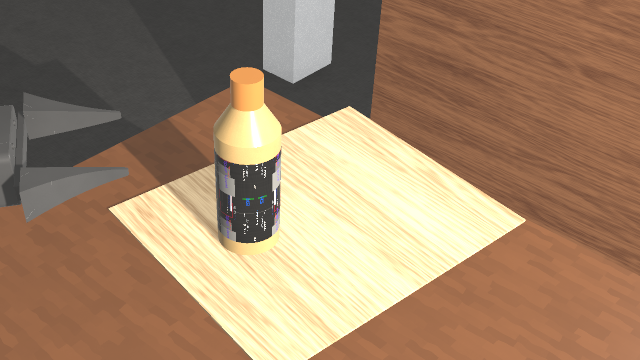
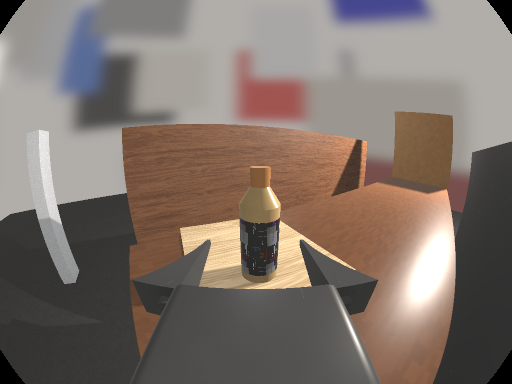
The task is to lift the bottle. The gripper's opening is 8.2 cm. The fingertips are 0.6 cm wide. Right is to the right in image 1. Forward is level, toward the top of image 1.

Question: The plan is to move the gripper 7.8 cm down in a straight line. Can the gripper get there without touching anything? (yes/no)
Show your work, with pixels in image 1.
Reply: Path of the gripper's tip: (124, 141) to (133, 213)
Height above the table: 11.7 cm to 3.9 cm
Nothing is in the way.
Answer: yes
